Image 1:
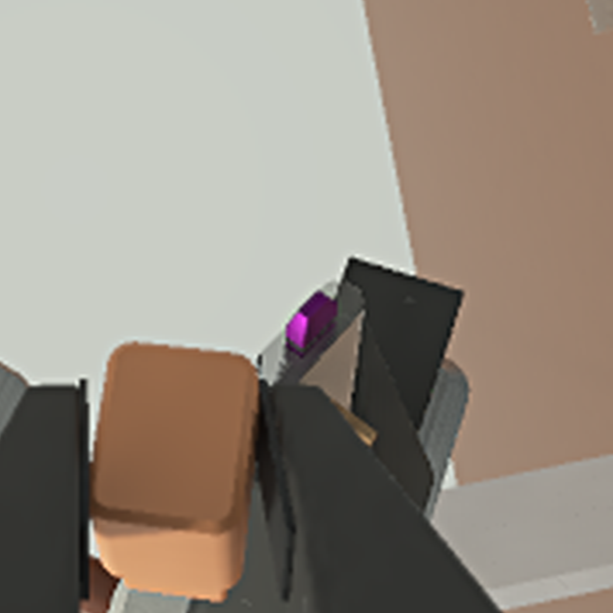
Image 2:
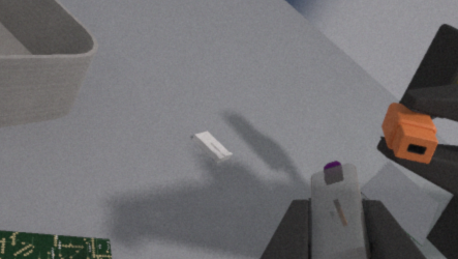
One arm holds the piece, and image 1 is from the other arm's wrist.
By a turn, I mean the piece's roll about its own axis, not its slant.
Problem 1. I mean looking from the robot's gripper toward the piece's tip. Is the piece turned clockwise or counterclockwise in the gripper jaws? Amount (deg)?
Counterclockwise, 20°
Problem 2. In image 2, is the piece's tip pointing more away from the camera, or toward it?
Away
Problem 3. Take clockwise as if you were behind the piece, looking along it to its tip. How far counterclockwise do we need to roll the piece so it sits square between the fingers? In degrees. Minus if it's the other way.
-20
